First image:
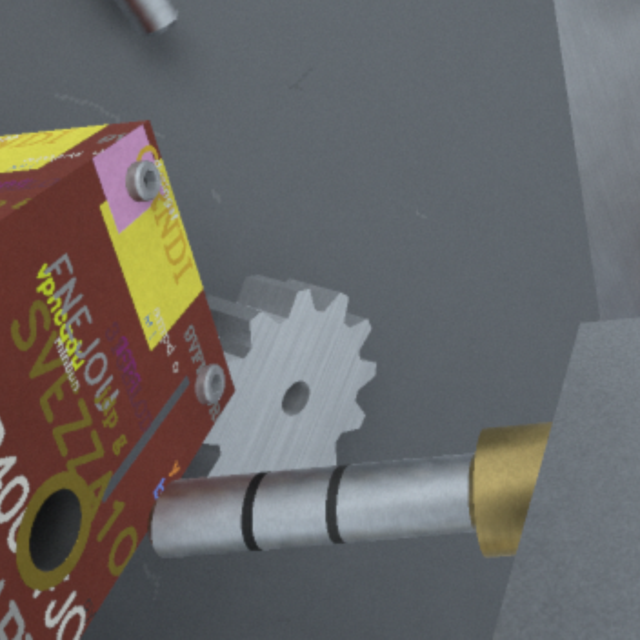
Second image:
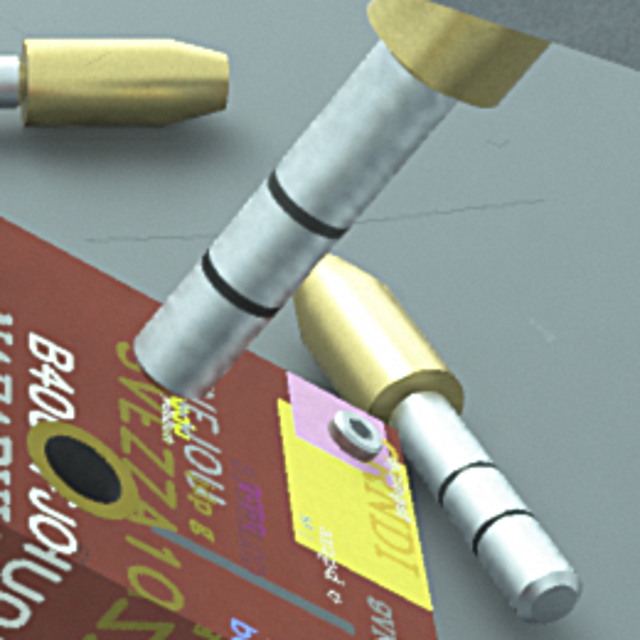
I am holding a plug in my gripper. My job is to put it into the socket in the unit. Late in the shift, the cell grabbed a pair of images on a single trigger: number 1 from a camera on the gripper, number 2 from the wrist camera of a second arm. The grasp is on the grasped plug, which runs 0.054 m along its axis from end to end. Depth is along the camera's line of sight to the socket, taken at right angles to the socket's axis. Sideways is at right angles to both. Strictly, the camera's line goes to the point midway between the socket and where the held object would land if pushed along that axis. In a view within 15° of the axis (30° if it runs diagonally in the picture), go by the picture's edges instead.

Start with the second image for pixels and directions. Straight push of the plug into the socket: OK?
Yes. It's lined up and straight, so push it straight in.
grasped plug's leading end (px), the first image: (162,519)
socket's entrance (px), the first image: (56,529)
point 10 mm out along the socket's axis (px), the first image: (161,519)
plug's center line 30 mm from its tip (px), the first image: (486,490)
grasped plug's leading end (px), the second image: (163,375)
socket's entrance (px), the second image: (83,469)
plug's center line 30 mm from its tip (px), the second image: (434,53)
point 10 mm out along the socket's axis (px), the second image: (162,374)
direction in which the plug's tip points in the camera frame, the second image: [-0.48, 0.68, 0.55]
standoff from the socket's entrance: 10.0 mm
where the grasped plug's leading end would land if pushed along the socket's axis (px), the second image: (84,470)
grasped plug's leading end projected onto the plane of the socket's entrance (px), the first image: (56,528)
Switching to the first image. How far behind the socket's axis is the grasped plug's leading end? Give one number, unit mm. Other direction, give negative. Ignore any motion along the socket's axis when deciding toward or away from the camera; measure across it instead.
0.1
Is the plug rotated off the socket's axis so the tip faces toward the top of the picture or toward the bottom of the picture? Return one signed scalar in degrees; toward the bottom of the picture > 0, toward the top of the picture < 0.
0
